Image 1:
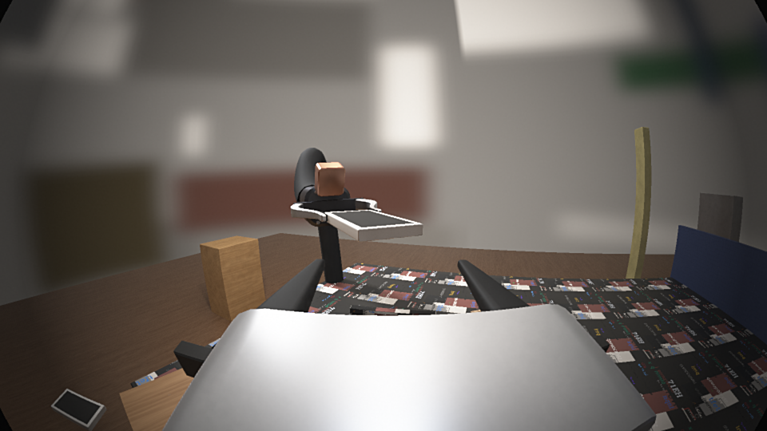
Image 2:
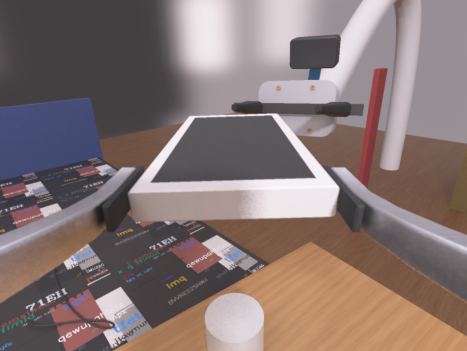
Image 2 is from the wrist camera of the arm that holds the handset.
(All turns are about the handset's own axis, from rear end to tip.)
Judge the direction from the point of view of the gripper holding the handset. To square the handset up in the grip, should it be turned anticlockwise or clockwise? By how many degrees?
1.7 degrees clockwise
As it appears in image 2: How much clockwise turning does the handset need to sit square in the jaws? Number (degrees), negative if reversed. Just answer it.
1.7
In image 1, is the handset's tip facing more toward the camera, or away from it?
toward
